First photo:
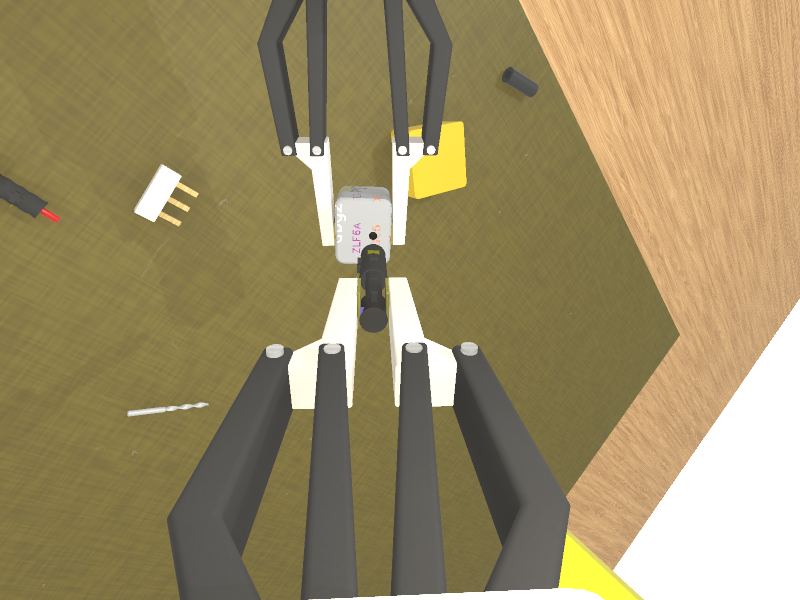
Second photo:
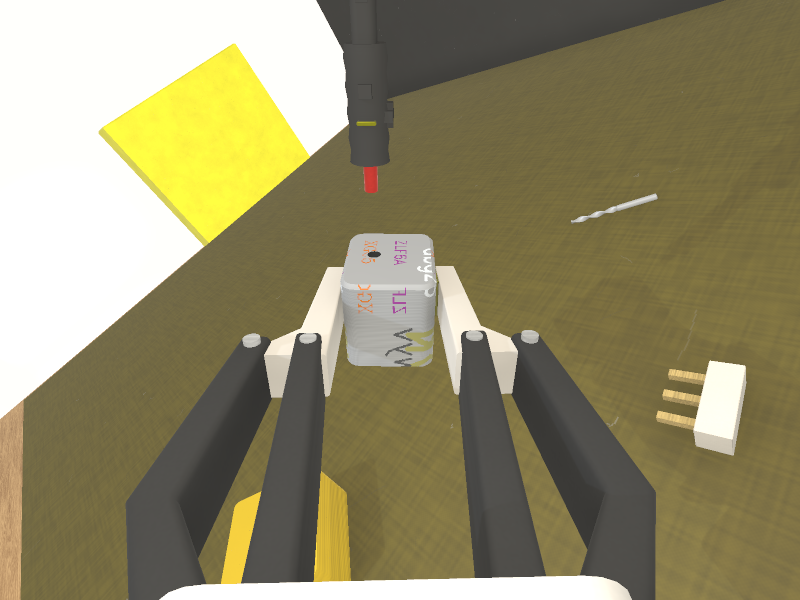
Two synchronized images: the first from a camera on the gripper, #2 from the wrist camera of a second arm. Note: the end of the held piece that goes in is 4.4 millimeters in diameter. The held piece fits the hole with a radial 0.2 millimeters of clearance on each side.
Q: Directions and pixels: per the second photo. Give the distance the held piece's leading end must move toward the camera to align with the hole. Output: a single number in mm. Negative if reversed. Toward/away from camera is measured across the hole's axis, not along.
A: 0
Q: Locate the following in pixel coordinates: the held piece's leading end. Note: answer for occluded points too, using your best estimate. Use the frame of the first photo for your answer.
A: (373, 249)
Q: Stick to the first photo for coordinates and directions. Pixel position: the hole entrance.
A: (373, 235)
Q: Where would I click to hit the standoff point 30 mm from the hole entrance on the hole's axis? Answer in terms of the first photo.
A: (373, 253)
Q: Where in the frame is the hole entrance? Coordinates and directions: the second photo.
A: (374, 254)
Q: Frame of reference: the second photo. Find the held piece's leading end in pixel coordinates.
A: (371, 190)
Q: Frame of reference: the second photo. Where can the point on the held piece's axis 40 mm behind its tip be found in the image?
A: (365, 49)
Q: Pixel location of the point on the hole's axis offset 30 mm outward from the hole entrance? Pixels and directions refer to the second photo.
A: (370, 171)
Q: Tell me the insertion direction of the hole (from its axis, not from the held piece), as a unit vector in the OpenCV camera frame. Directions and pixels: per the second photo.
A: [0.01, 0.82, 0.57]
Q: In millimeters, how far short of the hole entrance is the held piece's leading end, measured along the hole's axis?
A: 24 mm
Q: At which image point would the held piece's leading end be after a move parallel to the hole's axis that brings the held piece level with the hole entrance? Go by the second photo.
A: (374, 254)
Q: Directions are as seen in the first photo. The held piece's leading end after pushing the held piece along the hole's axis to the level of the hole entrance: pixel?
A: (373, 235)
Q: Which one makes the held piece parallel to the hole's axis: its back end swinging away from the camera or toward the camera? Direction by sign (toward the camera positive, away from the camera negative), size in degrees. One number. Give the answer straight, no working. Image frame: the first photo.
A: 0.0
